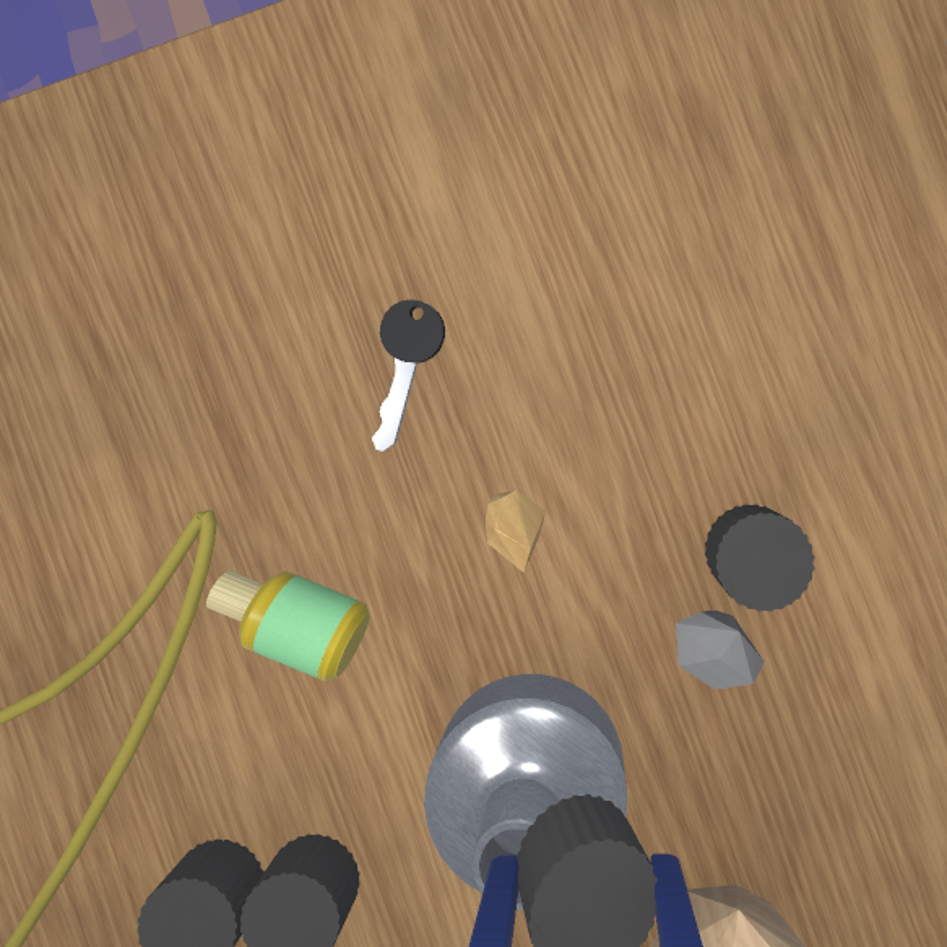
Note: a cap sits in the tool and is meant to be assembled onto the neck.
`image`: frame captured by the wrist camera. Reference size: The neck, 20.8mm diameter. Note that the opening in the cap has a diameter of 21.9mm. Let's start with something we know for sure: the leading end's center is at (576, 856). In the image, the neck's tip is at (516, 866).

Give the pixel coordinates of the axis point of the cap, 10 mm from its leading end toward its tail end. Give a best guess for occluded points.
(588, 890)
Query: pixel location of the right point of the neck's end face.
(559, 869)
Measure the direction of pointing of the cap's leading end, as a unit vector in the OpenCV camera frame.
[-0.27, 0.02, 0.96]
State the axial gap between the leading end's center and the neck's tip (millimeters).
6.3
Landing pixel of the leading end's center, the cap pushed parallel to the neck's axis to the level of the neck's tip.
(576, 836)
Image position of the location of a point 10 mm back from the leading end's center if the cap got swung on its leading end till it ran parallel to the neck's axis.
(575, 892)
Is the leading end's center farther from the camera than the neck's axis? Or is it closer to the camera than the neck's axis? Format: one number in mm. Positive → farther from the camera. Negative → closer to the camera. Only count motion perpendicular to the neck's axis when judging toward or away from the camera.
-7.7
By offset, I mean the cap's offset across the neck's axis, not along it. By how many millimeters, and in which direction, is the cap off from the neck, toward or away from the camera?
7.7 mm toward the camera
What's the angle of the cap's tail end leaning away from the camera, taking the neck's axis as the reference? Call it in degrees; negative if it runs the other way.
-2
